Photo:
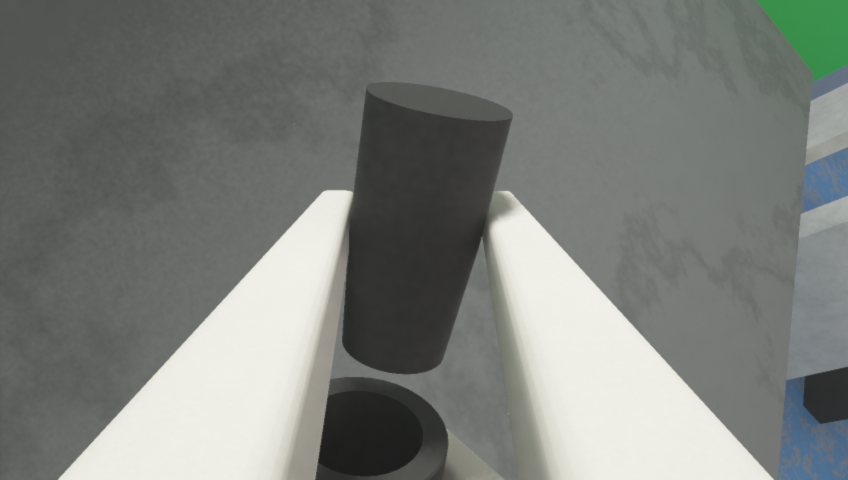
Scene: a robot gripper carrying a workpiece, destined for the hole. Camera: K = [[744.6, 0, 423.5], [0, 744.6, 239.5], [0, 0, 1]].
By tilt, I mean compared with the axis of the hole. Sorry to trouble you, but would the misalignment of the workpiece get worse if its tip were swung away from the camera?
No
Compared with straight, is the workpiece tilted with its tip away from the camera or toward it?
It's tilted with its tip toward the camera.
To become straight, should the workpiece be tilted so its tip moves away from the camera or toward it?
It should be tilted so its tip moves away from the camera.
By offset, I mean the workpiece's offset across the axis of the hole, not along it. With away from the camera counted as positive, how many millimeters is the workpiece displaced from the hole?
5.2 mm
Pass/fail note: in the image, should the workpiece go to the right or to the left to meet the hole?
To the left
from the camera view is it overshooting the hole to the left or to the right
to the right
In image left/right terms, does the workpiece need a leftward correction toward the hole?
Yes
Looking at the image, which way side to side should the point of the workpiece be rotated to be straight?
Right
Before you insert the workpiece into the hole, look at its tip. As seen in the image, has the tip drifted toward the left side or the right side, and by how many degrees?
The left side, 3 degrees
